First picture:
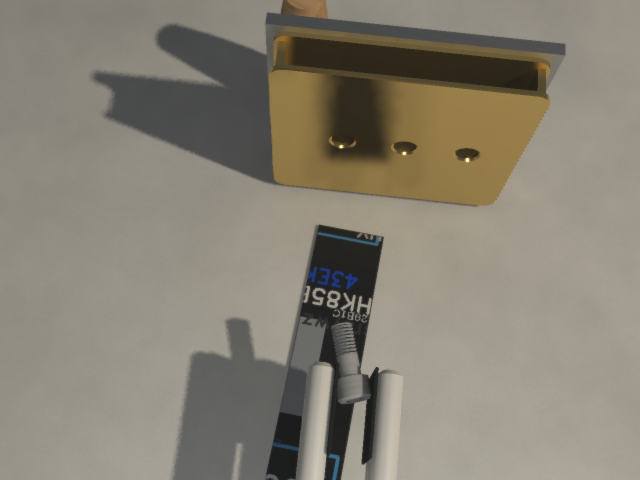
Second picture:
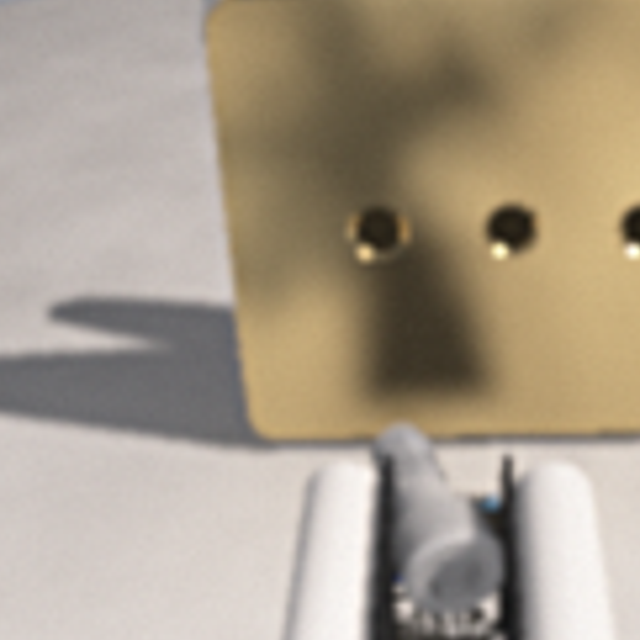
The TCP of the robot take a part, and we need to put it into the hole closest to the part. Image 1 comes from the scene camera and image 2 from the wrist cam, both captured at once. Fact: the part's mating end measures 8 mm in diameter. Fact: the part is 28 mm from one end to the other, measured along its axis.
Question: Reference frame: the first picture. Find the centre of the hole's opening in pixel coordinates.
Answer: [342, 141]
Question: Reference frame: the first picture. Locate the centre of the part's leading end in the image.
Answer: [341, 325]
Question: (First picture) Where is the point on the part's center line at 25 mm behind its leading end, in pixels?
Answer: [353, 392]
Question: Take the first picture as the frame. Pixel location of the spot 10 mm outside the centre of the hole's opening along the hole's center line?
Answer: [340, 163]
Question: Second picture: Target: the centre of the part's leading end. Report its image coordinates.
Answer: [399, 449]
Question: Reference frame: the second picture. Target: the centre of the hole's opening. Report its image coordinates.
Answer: [378, 233]
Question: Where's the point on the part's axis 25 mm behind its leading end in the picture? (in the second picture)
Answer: [450, 564]
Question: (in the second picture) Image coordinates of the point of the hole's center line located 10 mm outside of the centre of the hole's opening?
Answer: [375, 254]
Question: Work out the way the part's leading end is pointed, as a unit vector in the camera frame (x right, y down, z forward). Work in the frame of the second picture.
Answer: [-0.27, -0.59, 0.76]
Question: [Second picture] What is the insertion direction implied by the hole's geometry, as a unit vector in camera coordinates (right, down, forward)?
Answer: [0.00, -0.60, 0.80]
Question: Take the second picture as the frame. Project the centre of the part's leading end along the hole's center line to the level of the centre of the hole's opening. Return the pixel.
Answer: [413, 227]
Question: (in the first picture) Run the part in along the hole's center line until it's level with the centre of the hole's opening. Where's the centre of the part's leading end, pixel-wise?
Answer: [358, 142]
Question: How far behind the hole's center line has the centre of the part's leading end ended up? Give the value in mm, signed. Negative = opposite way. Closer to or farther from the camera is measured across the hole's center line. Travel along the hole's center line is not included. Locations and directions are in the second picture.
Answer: -1.8
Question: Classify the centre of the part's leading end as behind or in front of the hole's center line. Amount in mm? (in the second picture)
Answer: in front, 1.8 mm
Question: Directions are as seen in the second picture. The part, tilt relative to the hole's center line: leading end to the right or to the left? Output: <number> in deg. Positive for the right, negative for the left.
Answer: -16
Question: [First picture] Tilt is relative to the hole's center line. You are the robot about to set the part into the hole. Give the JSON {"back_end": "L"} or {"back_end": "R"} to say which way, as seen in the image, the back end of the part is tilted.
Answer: {"back_end": "R"}
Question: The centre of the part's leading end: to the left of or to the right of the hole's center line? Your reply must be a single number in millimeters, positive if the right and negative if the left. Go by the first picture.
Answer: 6.6
